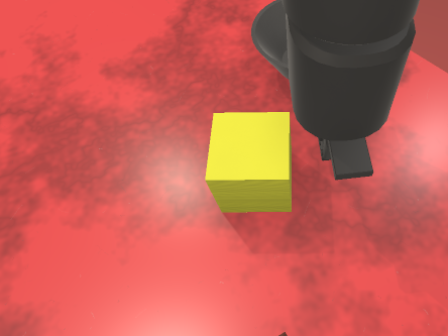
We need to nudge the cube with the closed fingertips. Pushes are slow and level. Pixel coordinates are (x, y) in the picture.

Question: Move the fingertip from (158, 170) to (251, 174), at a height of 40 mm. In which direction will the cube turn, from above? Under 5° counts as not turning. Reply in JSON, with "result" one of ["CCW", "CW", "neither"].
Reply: {"result": "CCW"}
